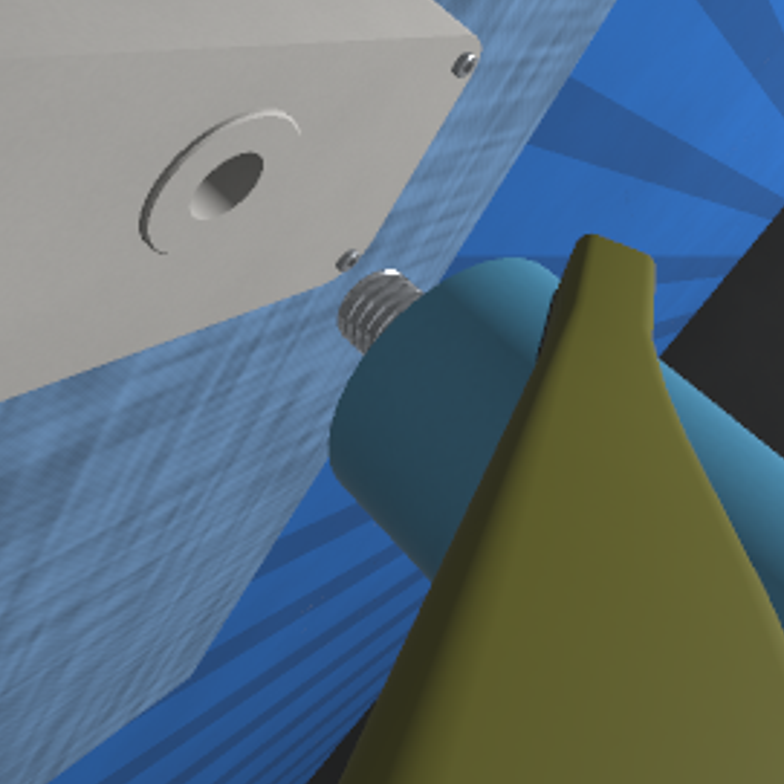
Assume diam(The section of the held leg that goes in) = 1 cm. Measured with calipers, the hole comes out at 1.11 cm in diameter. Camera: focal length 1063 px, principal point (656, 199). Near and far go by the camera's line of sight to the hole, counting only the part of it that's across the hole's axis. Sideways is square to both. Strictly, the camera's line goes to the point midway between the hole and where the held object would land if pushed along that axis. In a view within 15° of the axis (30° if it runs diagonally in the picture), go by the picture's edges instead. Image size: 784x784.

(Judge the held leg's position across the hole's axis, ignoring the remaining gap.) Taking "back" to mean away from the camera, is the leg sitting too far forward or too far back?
too far forward
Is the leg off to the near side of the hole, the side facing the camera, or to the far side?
near
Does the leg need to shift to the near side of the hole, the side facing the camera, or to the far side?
far
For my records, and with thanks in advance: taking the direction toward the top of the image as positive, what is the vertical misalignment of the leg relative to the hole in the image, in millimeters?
+1.6 mm
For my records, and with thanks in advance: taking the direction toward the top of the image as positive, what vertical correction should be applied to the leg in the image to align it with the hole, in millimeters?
-1.6 mm
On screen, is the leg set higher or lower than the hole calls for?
higher
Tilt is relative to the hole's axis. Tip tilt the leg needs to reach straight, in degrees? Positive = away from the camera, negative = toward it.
-19°
